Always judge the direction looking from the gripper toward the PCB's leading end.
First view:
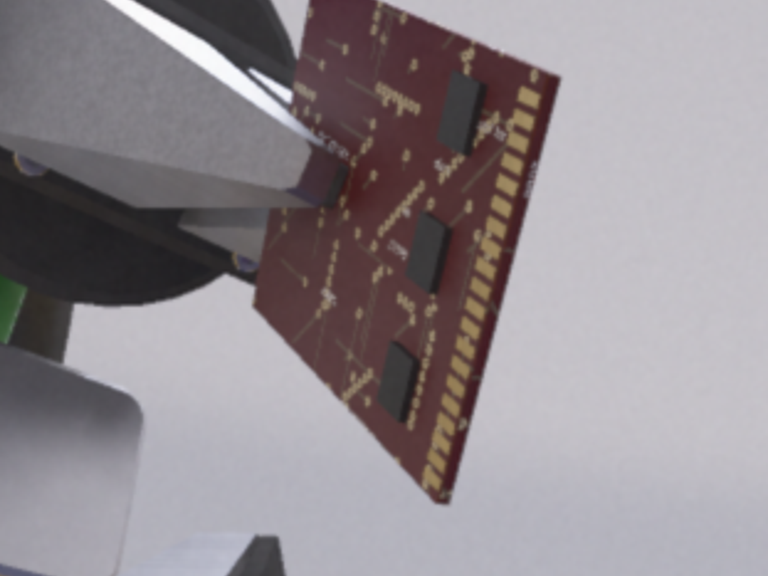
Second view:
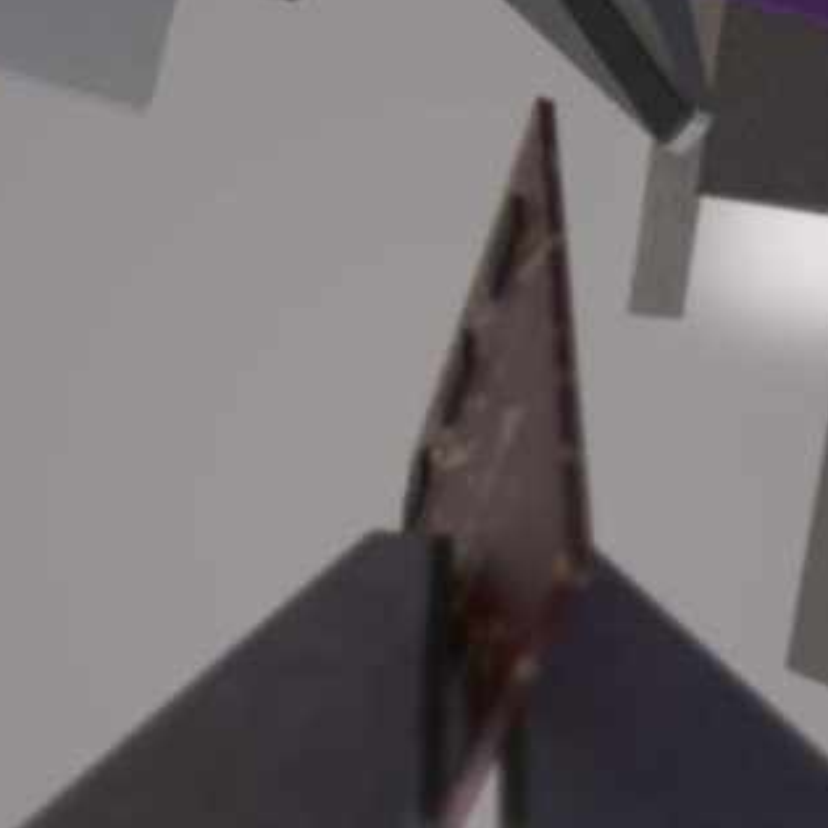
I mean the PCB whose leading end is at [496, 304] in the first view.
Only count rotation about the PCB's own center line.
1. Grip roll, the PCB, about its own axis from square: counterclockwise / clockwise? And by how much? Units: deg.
16° clockwise
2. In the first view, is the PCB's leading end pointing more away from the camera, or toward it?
toward
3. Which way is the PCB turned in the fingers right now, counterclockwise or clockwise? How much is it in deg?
16° clockwise
